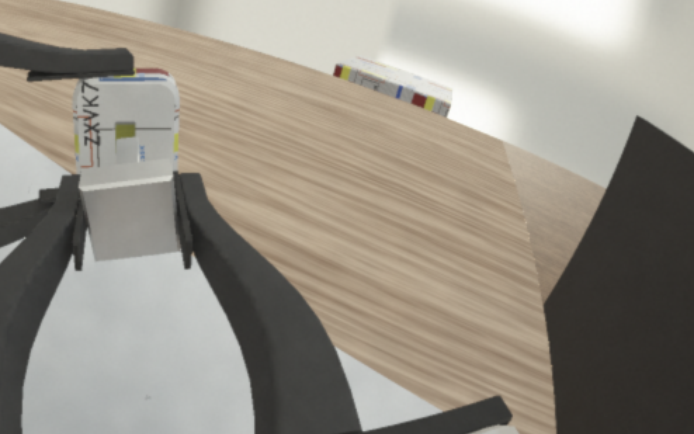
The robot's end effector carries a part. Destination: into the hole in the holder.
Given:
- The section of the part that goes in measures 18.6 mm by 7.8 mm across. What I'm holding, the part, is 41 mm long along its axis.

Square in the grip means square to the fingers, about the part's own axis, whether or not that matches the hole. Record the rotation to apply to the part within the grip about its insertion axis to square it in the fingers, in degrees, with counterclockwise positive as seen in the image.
-7°
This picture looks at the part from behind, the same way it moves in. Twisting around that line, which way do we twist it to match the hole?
Clockwise.
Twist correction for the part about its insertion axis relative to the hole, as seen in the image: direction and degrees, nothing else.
clockwise 7°
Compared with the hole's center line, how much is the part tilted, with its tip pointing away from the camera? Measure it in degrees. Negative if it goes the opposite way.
0
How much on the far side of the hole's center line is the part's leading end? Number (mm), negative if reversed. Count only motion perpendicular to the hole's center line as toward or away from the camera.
0.0
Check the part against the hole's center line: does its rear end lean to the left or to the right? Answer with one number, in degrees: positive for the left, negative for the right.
0
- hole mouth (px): [125, 144]
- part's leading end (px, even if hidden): [130, 160]
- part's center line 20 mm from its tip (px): [130, 187]
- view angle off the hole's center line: 24°
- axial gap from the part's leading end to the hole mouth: 14.6 mm
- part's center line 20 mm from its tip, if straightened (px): [130, 187]
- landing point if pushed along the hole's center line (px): [130, 144]
